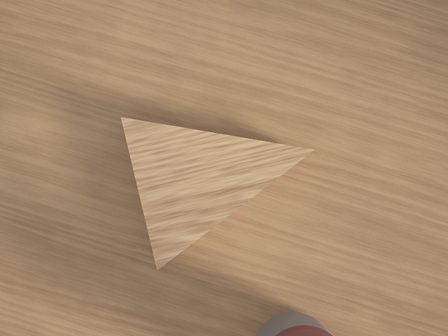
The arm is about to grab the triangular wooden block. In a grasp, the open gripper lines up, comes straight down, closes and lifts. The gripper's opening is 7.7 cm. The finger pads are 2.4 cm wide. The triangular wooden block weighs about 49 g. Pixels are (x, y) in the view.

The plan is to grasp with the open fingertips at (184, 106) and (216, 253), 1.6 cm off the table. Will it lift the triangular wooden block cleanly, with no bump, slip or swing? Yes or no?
Yes
